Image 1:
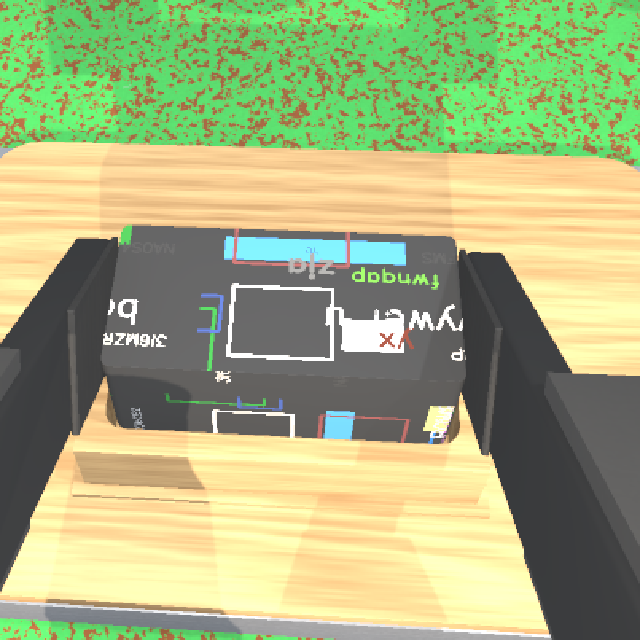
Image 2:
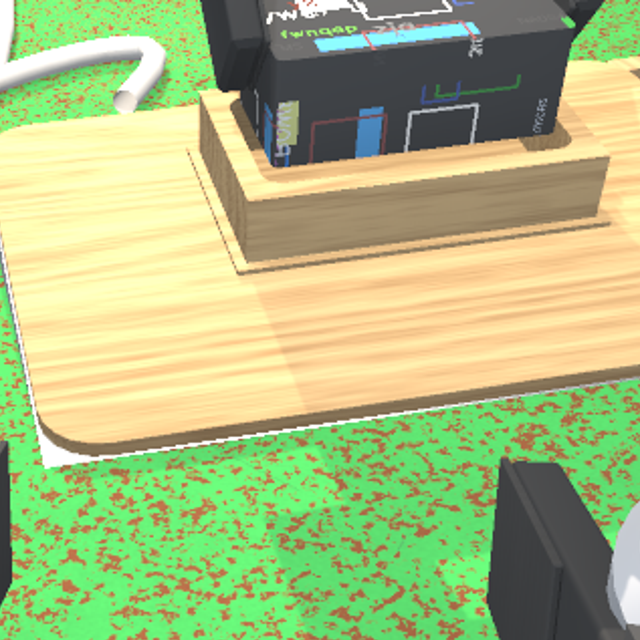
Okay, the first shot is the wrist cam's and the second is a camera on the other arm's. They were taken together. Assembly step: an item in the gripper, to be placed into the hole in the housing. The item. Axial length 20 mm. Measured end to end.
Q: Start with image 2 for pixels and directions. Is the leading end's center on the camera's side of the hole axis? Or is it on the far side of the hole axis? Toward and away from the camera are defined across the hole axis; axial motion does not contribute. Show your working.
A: Image 2: leading end at (393, 115), hole at (397, 122)
Image 1: leading end at (282, 365), hole at (283, 354)
Let g be the gap along the axis, d the offset away from image 2's camera, and s the offset to the right in image 2
s ≈ -0.8 mm
In image 2 it looks 1.2 mm out along the axis: 0.87 g + 0.49 d = 1.2
In image 1 it looks -1.8 mm out along the axis: 0.51 g - 0.8 d + 0.33 s = -1.8
Solving: g = 0.2 mm, d = 2.1 mm
Answer: Far side
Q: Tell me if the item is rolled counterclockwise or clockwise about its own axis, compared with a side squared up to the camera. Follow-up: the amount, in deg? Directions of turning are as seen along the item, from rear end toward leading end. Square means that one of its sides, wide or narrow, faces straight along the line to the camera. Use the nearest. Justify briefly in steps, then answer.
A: Across its leading end, its midline runs from (254, 131) to (528, 98)
Square to the camera, that would run from (251, 104) to (539, 125)
So it's rolled about 21° counterclockwise
Answer: Counterclockwise, 21 degrees
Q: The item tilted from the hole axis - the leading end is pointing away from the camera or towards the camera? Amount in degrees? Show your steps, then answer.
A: Leading end at (393, 115)
20 mm back along its center line: (404, 10)
If it were straight, that would be at (405, 10)
The difference has a component of 0.0 px away from the camera
At about 2.61 px/mm, that's 0.0 / 2.61 = 0.0 mm
Its rear end leans asin(0.0 / 20) = 0° that way
Answer: 0 degrees
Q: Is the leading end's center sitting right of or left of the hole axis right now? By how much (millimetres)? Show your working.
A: Leading end at (393, 115), hole at (397, 122)
Gap along the axis ≈ 0.2 mm
Pushed straight in, it lands at (393, 115)
Its miss has a component of 4.5 px left
Scale that way ≈ 5.56 px/mm
Offset = 4.5 / 5.56 = 0.8 mm
Answer: Left, 0.8 mm
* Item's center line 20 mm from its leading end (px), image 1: (284, 298)
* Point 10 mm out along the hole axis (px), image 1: (283, 322)
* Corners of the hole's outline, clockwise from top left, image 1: (126, 273), (449, 286), (461, 446), (102, 428)
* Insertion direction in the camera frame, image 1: [0.04, 0.58, 0.81]
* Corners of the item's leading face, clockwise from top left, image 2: (237, 97), (502, 66), (556, 133), (272, 168)
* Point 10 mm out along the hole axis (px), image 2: (402, 71)
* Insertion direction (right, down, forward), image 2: [0.02, 0.71, 0.70]
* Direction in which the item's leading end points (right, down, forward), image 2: [0.02, 0.71, 0.70]
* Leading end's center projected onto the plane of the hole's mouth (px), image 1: (282, 366)
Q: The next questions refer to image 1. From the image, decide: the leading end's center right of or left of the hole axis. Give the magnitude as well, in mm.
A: 0.0 mm
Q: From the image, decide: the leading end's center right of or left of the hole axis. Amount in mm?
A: 0.0 mm
